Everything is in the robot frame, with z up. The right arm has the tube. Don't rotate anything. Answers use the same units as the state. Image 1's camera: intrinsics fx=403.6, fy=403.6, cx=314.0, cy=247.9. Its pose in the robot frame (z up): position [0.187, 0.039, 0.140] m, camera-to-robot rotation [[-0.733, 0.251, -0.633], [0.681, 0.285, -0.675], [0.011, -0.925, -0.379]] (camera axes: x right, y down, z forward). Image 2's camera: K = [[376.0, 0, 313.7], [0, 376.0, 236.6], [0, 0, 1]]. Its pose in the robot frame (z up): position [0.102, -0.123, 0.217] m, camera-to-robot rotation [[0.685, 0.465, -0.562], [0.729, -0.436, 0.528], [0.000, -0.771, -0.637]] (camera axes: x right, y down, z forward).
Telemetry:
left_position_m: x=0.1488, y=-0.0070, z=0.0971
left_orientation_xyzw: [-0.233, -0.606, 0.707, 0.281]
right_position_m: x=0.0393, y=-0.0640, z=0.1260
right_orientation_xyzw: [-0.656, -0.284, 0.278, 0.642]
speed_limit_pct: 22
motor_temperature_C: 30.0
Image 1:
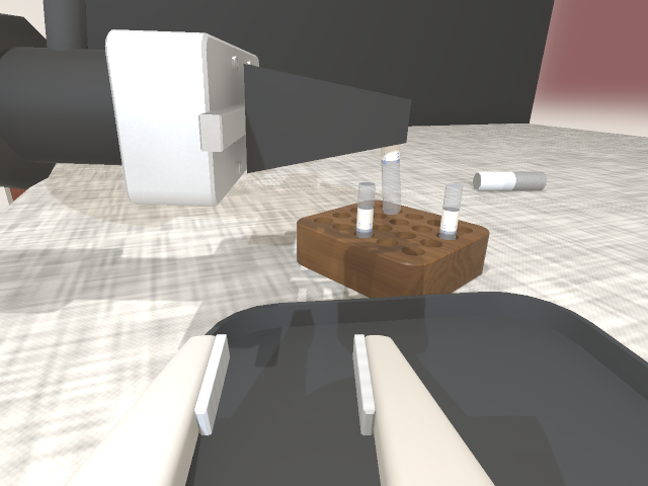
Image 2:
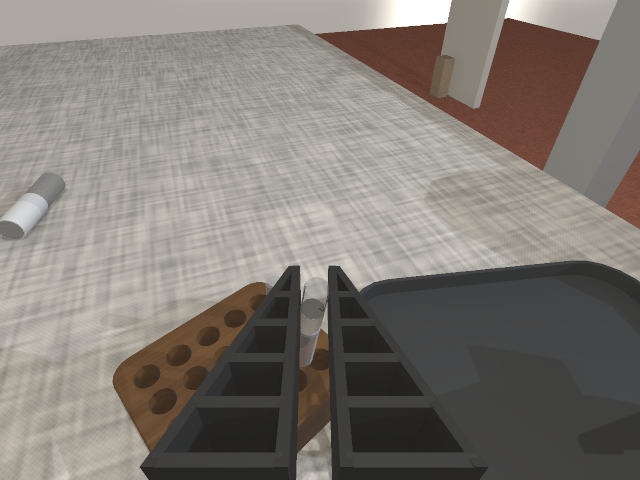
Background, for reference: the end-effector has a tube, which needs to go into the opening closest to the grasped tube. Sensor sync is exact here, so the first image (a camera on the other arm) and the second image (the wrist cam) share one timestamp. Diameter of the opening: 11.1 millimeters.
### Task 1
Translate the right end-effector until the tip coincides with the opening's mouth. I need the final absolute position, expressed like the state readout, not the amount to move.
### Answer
x=0.0370, y=-0.0666, z=0.1092
